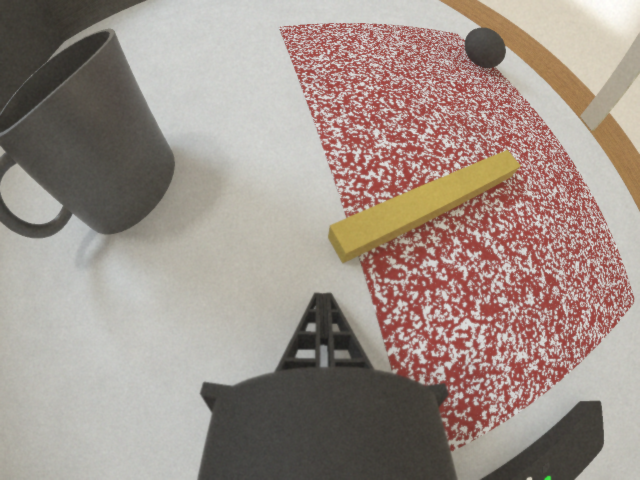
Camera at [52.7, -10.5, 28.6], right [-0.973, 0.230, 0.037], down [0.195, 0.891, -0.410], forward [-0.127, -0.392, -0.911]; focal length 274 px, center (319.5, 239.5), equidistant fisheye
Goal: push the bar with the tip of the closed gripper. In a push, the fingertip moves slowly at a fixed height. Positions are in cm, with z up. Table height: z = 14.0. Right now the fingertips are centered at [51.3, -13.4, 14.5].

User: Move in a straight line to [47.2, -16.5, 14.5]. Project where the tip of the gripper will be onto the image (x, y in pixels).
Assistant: [379, 229]

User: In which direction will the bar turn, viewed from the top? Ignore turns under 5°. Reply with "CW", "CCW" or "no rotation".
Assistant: CW
